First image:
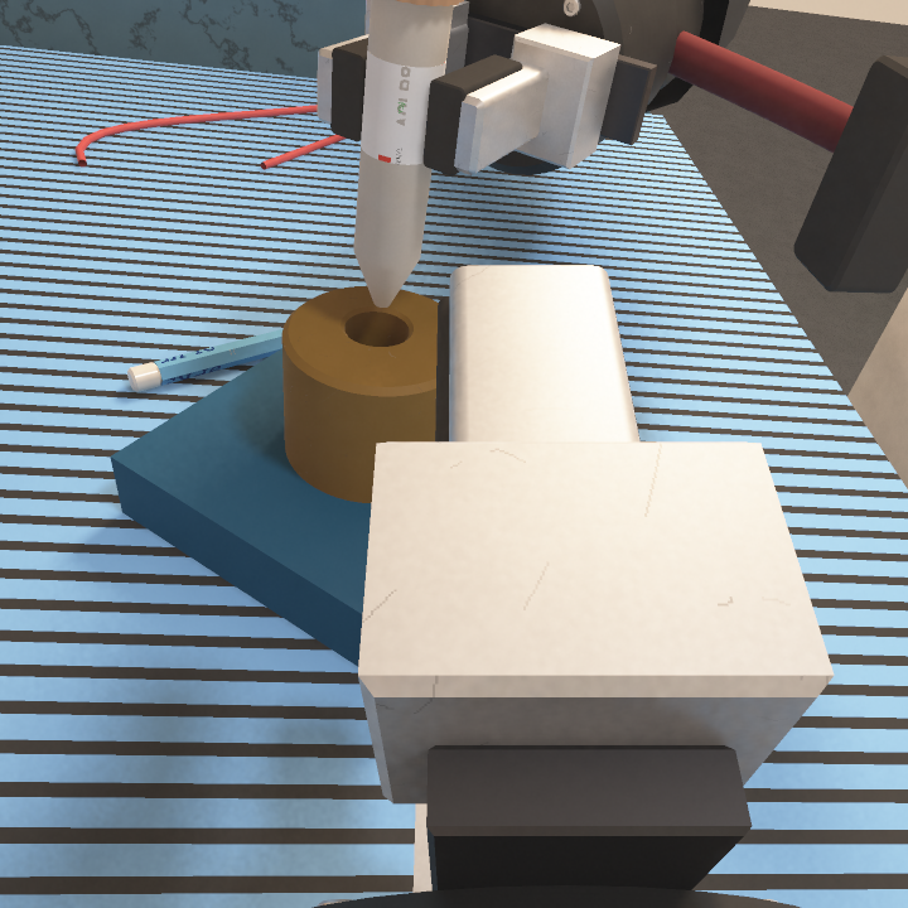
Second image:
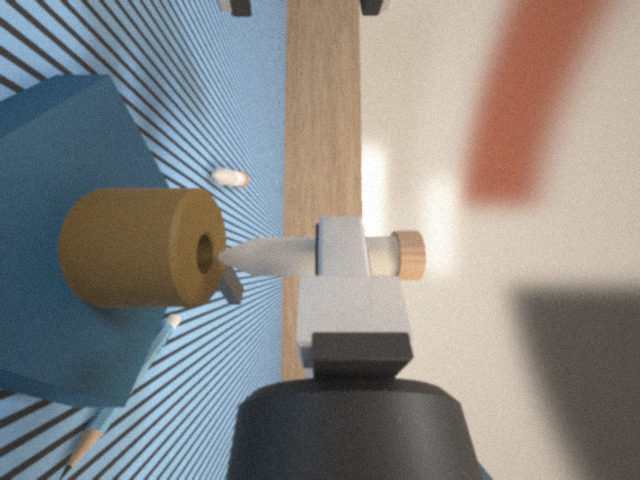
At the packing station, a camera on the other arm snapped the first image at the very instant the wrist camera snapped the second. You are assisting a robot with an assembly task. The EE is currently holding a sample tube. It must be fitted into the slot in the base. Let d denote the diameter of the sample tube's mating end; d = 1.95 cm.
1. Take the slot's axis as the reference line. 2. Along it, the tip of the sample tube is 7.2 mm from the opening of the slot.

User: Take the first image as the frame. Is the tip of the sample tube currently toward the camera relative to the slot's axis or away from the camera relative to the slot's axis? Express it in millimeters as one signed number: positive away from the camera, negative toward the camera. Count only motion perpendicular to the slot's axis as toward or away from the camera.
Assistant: 1.5
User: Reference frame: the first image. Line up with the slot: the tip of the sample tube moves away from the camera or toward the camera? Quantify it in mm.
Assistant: toward, 1.5 mm
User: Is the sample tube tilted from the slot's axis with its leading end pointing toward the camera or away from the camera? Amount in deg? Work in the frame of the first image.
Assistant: 0°
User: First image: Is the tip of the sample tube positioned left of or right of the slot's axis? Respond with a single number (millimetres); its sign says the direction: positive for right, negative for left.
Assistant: 0.9
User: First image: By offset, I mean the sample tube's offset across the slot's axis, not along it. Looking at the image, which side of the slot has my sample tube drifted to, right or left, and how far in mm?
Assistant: Right, 0.9 mm
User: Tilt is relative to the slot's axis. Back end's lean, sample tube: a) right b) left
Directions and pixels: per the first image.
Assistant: a
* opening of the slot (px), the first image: (377, 326)
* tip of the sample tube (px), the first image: (381, 303)
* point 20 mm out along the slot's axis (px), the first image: (381, 268)
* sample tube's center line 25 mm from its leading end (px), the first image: (389, 228)
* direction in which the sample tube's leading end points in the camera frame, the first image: [-0.15, 0.73, 0.66]
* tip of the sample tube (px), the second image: (220, 257)
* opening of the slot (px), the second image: (207, 254)
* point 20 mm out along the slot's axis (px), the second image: (246, 254)
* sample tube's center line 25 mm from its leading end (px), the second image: (270, 256)
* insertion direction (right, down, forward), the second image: [-1.00, 0.00, 0.00]
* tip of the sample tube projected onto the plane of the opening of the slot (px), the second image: (206, 257)
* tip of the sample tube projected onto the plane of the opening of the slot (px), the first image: (380, 323)
